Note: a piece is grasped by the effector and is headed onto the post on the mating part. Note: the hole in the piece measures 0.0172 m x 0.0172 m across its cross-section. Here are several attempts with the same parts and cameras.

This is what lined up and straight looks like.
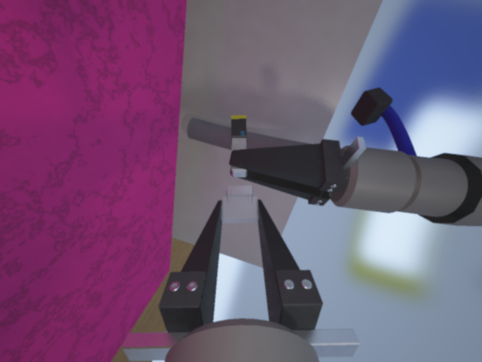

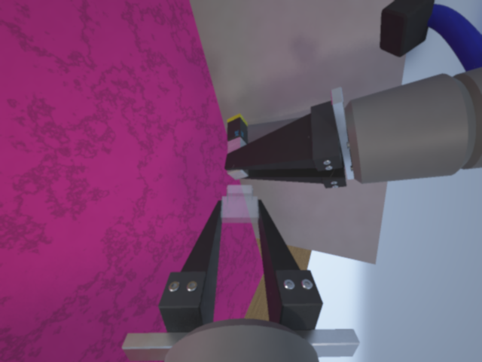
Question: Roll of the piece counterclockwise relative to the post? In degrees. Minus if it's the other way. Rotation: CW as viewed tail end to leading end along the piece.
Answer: -30.5
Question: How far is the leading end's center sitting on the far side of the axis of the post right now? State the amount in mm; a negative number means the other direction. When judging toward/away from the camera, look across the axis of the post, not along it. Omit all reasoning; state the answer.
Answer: +4
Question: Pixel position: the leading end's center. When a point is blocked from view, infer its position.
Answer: [239, 191]
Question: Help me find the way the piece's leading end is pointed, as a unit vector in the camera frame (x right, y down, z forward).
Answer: [0.00, -0.83, 0.56]
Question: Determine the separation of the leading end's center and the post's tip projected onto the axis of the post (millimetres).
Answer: 16 mm

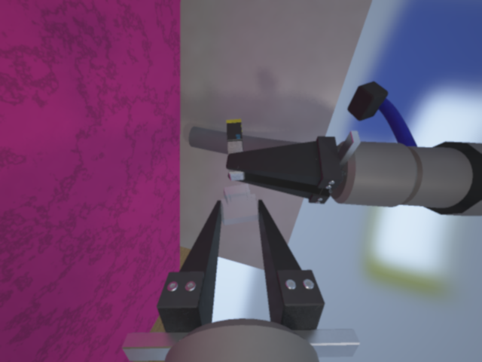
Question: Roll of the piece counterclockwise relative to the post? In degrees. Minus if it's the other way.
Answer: +3.3
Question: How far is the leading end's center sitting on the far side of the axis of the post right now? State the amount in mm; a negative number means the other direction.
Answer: 0
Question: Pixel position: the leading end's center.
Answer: [237, 191]
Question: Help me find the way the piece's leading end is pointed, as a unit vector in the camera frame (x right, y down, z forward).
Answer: [-0.11, -0.82, 0.56]
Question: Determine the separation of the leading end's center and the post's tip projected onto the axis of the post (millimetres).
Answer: 17 mm

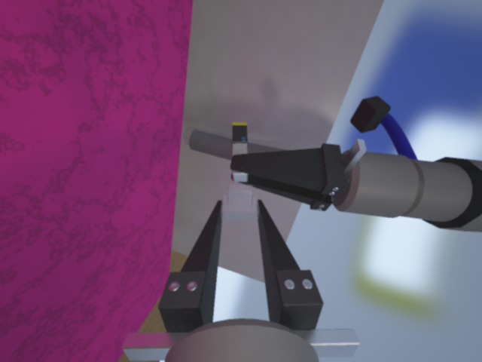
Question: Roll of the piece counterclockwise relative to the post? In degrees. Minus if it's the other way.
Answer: -1.9
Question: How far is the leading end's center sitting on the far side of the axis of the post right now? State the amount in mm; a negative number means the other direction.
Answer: +5
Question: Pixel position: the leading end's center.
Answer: [240, 193]
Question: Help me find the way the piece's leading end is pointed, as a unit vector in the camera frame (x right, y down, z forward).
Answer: [0.01, -0.63, 0.77]
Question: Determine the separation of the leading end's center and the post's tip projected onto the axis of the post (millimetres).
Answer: 15 mm

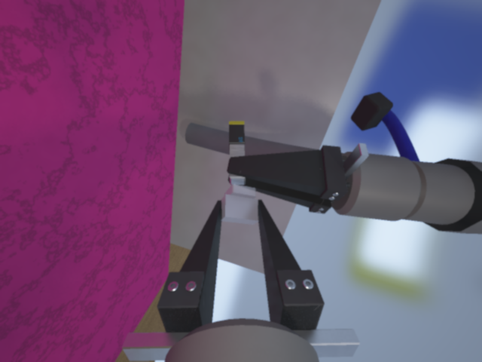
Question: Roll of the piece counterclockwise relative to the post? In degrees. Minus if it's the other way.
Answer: -23.3
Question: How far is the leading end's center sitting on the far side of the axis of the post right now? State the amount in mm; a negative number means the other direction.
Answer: +2
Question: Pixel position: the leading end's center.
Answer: [239, 191]
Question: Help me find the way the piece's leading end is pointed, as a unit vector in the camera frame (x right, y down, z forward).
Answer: [-0.01, -0.87, 0.49]
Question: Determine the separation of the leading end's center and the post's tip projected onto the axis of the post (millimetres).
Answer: 10 mm

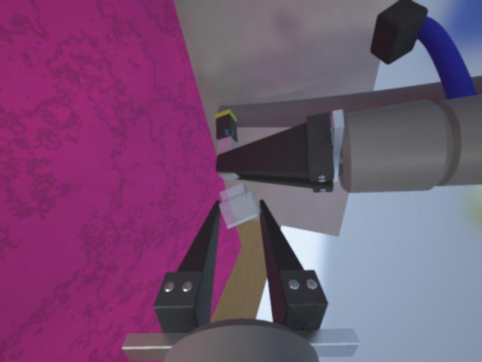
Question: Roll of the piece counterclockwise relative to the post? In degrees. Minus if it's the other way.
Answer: -23.9
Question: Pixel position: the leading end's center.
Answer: [232, 192]
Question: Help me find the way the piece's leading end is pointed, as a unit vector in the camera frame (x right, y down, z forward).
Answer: [-0.39, -0.84, 0.38]
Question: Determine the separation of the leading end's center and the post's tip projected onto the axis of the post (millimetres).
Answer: 16 mm

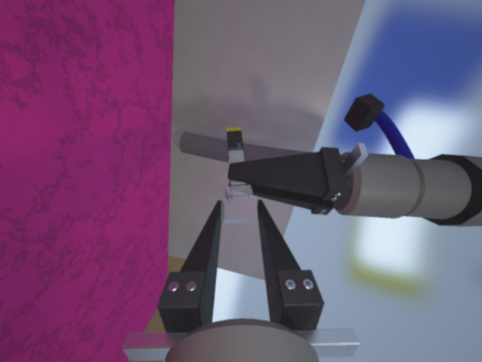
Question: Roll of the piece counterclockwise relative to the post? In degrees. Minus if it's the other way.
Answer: +8.7
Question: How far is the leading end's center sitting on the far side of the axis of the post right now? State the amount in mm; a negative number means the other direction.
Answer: 0
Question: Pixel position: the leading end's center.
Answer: [239, 191]
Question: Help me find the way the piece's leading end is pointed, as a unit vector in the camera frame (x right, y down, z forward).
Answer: [-0.01, -0.87, 0.49]
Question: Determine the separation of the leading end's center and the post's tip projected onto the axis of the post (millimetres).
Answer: 4 mm

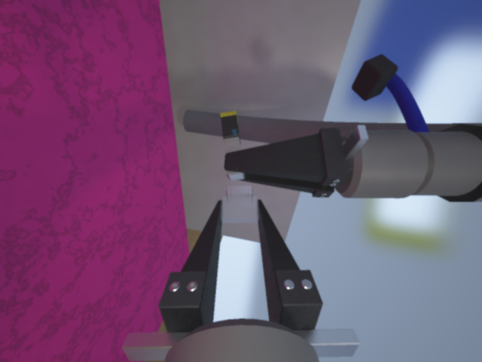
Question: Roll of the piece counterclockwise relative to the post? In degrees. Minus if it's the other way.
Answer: -6.2
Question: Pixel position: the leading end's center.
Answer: [239, 191]
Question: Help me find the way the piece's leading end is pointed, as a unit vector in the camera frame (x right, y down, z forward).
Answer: [-0.01, -0.87, 0.49]
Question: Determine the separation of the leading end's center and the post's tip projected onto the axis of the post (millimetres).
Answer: 13 mm
